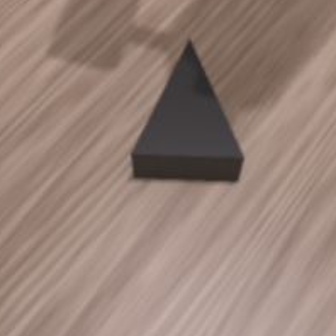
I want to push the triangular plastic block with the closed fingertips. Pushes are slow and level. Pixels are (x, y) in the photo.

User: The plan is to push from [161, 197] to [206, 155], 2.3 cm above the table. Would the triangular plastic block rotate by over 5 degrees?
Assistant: Yes
